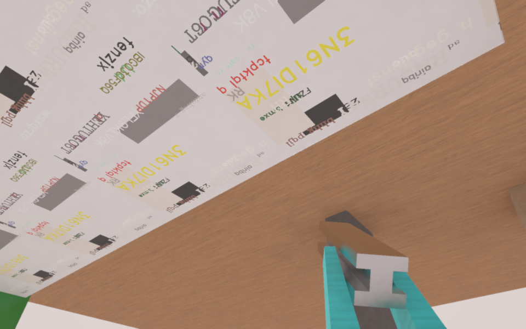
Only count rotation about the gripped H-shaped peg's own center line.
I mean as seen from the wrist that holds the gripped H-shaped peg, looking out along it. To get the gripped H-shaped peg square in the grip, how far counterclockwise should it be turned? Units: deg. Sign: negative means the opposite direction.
+6

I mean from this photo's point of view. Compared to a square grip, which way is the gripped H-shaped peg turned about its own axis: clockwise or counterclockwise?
Clockwise
